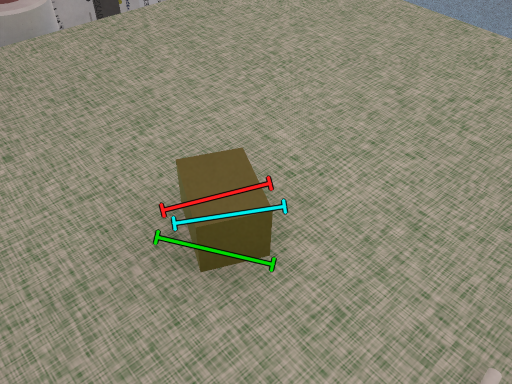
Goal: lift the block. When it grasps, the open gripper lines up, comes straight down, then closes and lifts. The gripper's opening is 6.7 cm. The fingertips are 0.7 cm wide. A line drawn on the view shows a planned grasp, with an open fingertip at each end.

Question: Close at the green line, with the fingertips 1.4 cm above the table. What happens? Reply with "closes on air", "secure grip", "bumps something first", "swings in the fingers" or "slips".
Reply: slips
